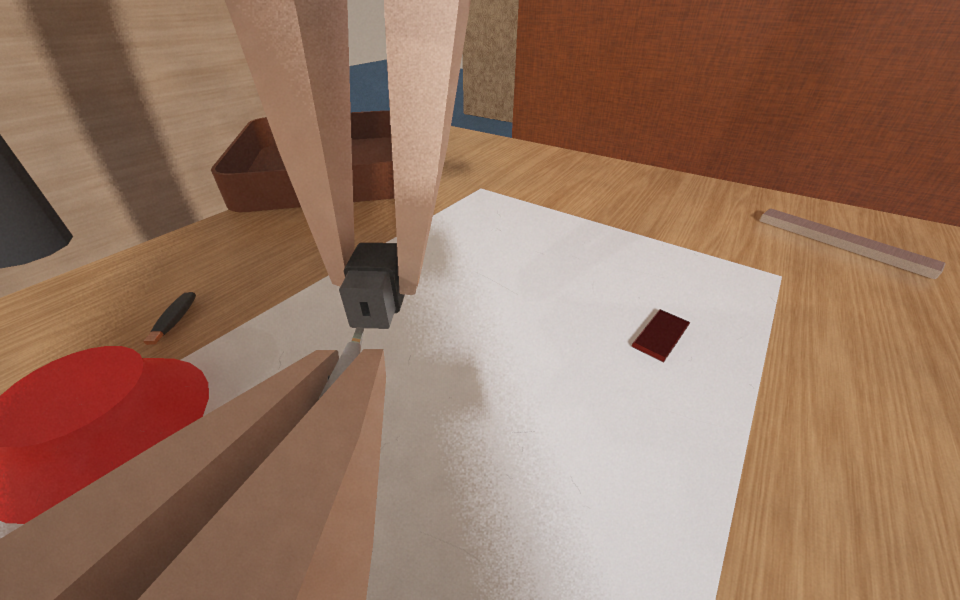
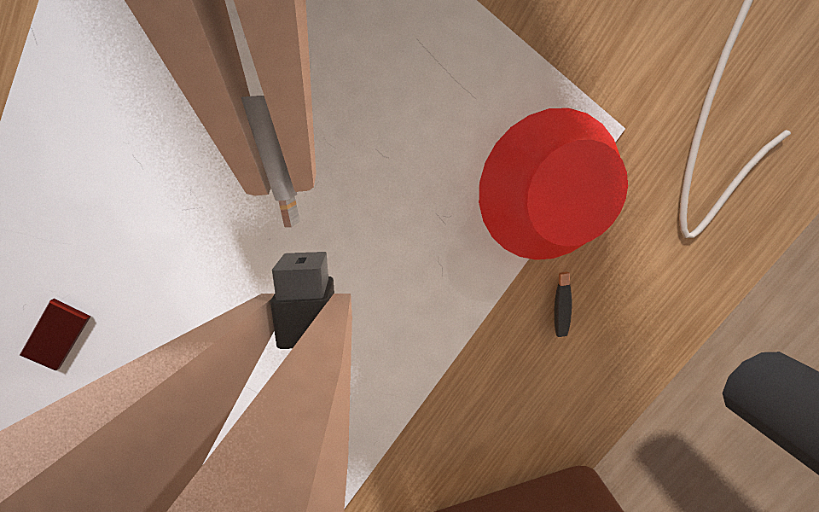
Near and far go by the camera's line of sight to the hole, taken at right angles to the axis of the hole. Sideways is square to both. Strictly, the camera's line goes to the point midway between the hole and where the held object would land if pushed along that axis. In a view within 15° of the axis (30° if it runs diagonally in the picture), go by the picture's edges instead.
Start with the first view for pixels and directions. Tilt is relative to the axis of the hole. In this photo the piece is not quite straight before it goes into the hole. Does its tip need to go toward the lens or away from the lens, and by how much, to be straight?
Toward the lens, 7°

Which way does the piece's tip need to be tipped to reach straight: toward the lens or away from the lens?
Toward the lens, by 7°.

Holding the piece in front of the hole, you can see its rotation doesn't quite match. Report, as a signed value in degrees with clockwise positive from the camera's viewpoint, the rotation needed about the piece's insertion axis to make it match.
-16 degrees

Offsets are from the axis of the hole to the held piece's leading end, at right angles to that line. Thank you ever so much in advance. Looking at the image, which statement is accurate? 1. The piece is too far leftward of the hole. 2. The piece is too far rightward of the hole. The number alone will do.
2

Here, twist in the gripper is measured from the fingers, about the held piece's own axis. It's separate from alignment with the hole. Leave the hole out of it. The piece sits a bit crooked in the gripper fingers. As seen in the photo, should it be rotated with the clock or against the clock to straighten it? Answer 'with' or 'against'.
against

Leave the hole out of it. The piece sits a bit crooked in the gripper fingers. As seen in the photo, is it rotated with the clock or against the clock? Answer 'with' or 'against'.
with
